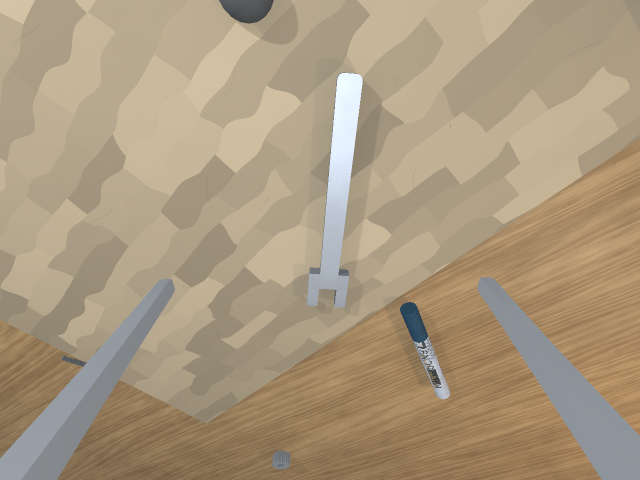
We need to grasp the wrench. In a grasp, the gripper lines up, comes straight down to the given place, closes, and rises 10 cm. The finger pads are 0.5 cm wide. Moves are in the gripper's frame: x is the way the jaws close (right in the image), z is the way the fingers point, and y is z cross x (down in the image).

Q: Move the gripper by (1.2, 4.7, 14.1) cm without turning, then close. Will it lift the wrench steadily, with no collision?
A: Yes

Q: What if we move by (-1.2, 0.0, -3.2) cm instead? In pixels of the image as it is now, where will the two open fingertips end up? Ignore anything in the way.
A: (70, 365) and (488, 365)

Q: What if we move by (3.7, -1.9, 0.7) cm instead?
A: (281, 222) and (600, 219)
